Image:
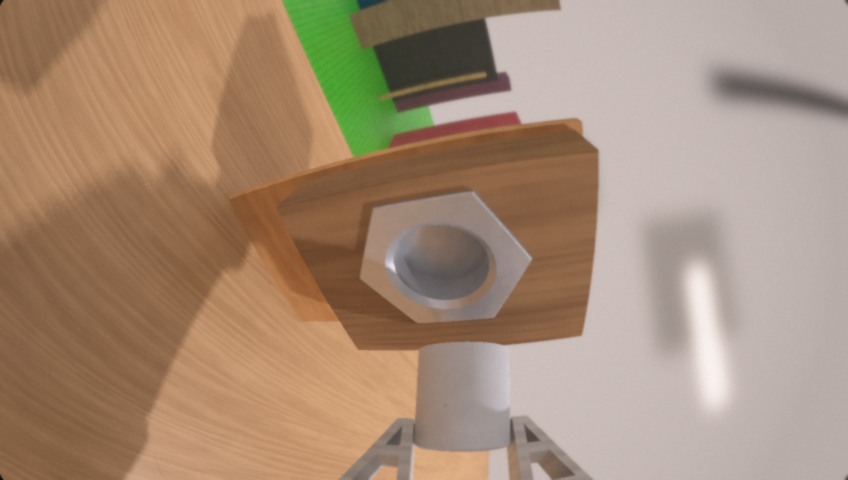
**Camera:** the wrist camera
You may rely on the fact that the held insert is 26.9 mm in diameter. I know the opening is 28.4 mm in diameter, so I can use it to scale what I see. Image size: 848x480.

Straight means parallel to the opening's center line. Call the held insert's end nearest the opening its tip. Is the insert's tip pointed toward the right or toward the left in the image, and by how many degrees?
Toward the left, 5.3°
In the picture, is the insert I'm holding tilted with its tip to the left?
Yes
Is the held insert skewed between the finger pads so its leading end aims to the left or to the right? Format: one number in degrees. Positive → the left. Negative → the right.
-0.9
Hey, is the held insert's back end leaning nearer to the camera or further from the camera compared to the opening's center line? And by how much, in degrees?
22.3° further
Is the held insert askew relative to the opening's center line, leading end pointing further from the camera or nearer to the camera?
Nearer
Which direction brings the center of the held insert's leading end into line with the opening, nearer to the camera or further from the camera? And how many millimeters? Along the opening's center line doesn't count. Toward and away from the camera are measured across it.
20.1 mm nearer
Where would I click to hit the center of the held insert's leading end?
(463, 352)
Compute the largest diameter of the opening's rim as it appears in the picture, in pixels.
98
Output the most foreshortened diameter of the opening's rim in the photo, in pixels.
75
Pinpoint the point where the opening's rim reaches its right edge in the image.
(489, 275)
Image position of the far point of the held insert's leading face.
(459, 359)
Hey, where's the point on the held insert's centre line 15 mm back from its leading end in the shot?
(462, 401)
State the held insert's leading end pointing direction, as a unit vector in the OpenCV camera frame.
[0.04, -0.84, 0.54]
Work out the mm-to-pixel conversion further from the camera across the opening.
2.6
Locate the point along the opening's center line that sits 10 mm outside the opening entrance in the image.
(436, 295)
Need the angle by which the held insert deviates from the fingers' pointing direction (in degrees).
26.0
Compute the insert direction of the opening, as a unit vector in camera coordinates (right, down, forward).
[0.14, -0.56, 0.81]
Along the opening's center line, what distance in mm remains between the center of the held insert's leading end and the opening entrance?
13.3 mm
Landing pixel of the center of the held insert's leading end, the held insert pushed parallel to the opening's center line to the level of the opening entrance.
(465, 319)
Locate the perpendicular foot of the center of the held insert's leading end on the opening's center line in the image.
(434, 304)
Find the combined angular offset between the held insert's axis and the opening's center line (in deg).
22.9
